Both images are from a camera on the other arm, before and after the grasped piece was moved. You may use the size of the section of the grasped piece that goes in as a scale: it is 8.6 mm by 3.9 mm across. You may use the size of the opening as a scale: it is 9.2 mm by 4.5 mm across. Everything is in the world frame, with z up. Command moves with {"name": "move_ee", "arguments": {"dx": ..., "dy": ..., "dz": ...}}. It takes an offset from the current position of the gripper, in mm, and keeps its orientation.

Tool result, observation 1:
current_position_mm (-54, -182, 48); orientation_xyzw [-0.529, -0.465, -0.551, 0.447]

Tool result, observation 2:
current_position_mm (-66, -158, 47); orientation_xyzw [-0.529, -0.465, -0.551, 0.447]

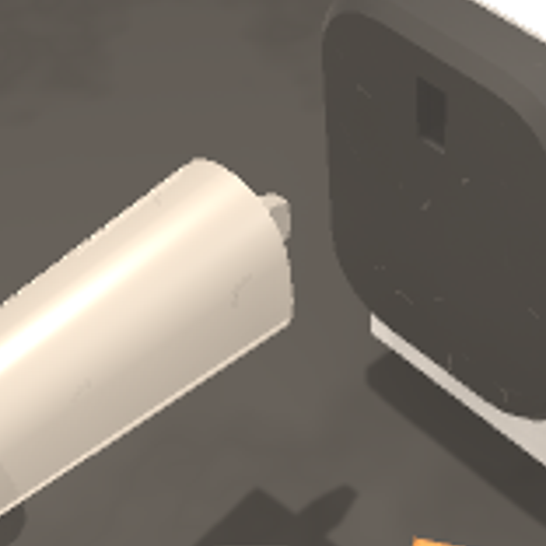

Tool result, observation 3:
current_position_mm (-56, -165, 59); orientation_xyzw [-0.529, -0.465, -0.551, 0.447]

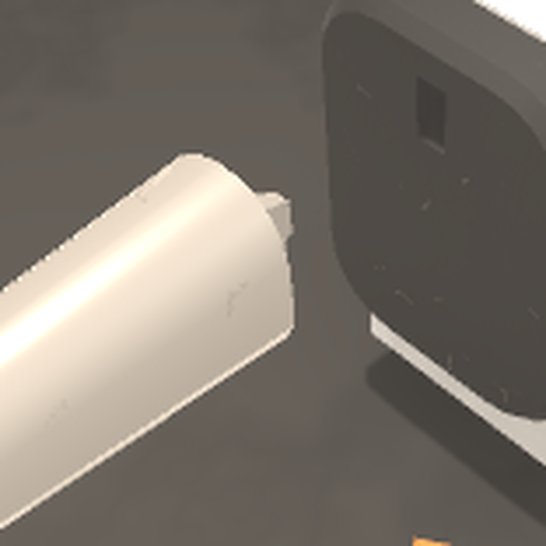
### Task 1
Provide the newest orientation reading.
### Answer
[-0.529, -0.465, -0.551, 0.447]

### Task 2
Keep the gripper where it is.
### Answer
{"name": "move_ee", "arguments": {"dx": 0, "dy": 0, "dz": 0}}
